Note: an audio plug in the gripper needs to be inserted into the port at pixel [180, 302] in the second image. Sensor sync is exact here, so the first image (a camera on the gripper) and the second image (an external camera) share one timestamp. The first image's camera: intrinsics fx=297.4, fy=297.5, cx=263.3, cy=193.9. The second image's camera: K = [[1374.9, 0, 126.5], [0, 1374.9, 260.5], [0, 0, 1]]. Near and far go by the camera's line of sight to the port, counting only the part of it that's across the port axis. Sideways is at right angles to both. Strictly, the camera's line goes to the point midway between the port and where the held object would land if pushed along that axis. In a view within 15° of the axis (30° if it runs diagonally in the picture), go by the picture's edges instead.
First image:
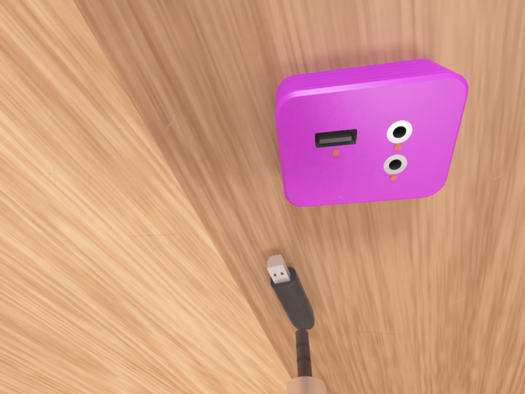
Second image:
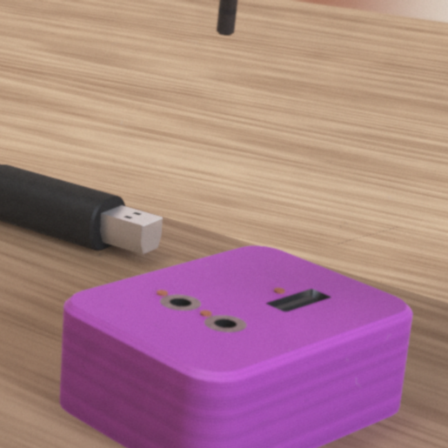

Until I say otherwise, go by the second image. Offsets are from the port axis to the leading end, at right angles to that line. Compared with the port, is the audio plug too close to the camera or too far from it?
Too far
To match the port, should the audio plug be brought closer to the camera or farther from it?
Closer
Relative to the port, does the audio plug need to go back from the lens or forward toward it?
Forward toward the lens, 42 mm.
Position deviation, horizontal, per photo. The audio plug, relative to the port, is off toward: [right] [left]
Right
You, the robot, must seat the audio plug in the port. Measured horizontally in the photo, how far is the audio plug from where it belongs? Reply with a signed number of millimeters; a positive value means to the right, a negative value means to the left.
+4 mm
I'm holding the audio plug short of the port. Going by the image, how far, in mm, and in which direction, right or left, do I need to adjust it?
4 mm, left
